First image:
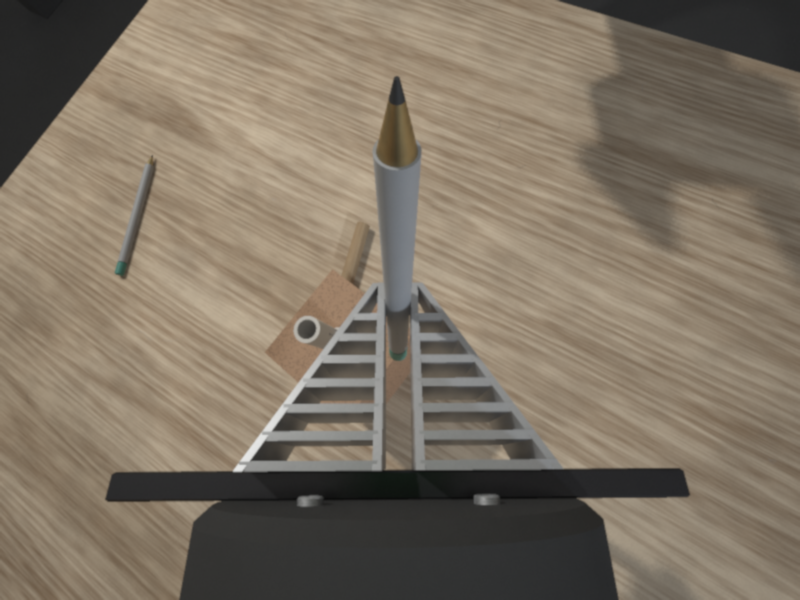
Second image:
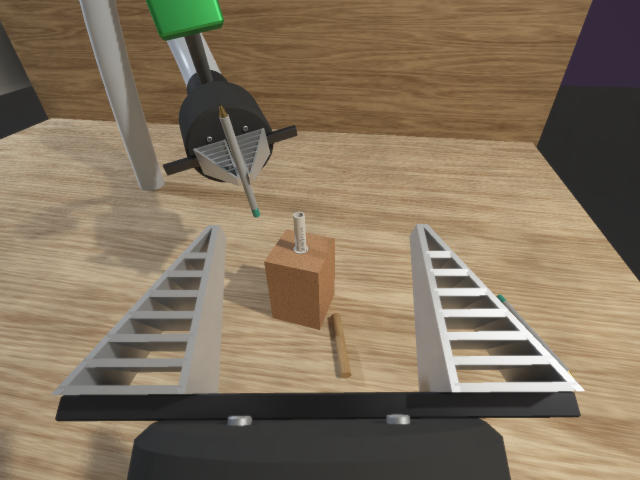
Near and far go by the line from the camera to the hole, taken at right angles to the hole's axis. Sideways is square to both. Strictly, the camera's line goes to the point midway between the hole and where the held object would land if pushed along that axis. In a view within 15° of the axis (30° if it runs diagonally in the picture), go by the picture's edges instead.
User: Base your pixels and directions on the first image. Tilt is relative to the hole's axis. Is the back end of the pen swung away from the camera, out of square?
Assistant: No

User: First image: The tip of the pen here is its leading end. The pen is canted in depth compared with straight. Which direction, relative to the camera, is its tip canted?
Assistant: Away from the camera

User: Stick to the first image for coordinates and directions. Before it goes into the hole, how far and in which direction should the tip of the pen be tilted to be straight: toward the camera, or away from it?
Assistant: 3.2° toward the camera

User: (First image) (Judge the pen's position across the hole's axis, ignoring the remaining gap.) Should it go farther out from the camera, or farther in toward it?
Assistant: Farther out from the camera, 39.9 mm.

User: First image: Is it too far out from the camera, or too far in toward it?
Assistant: Too far in toward the camera, 39.9 mm.

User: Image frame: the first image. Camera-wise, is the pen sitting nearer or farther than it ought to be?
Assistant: nearer

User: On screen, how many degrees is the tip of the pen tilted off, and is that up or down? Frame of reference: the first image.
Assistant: 12.6°, down

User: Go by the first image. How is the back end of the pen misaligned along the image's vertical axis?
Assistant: Tilted up

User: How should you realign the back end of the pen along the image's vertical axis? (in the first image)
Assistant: Tilt it down
